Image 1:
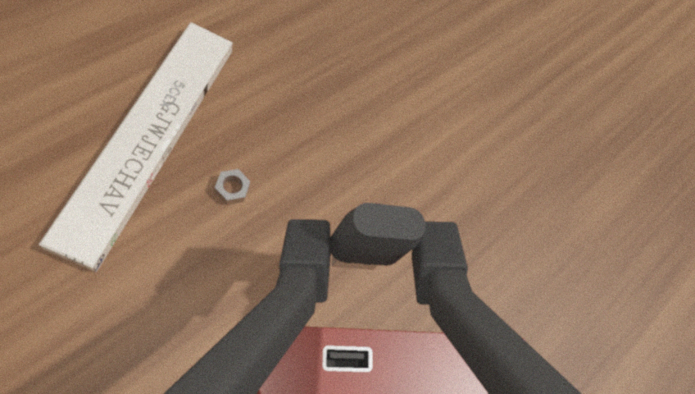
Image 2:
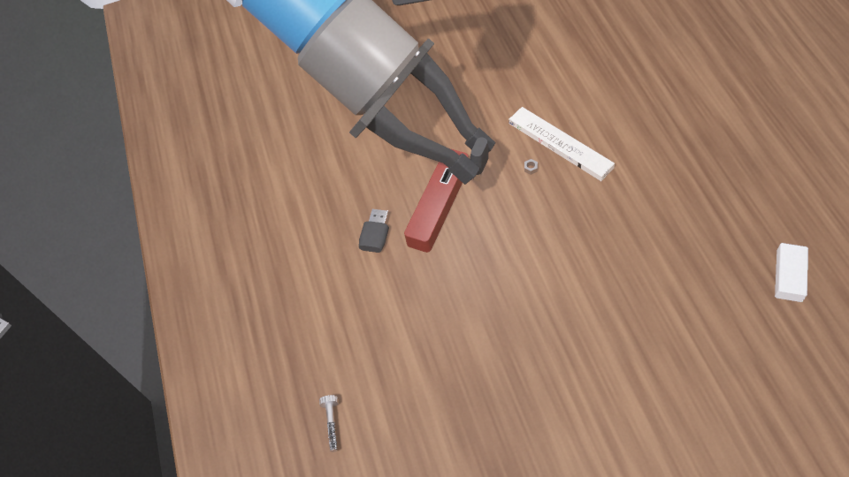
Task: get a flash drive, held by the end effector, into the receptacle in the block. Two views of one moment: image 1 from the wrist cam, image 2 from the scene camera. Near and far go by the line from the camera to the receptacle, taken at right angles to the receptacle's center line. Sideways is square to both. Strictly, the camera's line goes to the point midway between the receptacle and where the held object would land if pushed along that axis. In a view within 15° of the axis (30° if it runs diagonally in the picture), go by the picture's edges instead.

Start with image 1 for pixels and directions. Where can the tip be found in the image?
[352, 260]
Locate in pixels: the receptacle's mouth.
[347, 358]
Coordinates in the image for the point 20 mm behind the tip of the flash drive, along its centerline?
[373, 238]
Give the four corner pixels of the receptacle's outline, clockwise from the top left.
[326, 348], [369, 350], [369, 368], [325, 367]
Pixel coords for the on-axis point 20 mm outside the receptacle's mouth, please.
[368, 353]
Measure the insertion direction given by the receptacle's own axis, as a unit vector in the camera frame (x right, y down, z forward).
[-0.25, 0.34, 0.91]
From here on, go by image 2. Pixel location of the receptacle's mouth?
[446, 175]
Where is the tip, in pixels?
[479, 174]
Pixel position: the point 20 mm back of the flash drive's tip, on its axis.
[479, 157]
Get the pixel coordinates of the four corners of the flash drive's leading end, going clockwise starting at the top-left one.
[479, 167], [485, 169], [479, 182], [473, 180]
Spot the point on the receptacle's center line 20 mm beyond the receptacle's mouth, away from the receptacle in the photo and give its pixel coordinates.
[444, 159]
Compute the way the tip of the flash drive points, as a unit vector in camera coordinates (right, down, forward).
[0.06, 0.52, 0.85]
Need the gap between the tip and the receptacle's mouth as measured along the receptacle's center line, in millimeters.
10 mm
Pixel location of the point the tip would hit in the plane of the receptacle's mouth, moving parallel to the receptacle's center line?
[480, 183]
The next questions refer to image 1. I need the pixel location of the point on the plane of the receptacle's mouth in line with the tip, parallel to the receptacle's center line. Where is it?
[343, 268]
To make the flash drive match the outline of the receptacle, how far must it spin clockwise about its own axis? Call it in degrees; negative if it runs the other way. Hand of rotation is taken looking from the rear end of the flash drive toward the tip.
-0.5
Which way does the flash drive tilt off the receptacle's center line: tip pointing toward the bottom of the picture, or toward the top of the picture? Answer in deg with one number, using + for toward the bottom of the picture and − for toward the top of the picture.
+1.9
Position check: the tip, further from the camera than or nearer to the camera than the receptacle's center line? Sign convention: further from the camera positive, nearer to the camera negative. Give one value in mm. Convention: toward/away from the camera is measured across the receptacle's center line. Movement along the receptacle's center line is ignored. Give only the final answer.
+12
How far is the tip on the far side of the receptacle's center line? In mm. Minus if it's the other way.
+12
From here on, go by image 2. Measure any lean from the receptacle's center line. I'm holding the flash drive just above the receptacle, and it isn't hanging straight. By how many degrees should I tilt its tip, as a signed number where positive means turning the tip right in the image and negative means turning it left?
2.0°
